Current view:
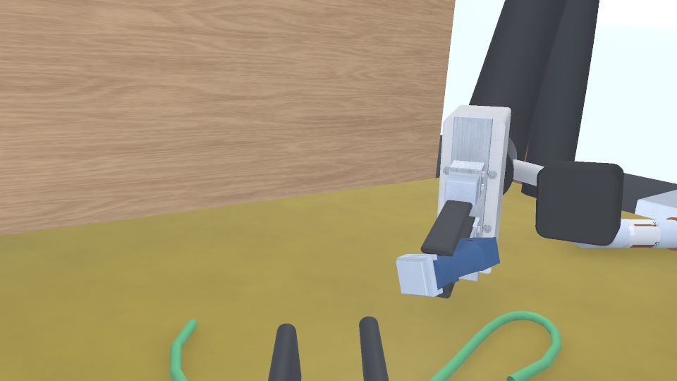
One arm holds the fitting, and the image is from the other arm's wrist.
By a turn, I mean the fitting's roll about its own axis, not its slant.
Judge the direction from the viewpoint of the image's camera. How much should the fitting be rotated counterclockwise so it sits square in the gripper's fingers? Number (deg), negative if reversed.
-18.2
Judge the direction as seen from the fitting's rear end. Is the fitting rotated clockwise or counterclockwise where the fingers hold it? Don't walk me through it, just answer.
Clockwise
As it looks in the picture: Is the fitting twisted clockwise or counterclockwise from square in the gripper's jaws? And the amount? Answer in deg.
Counterclockwise, 18.2°
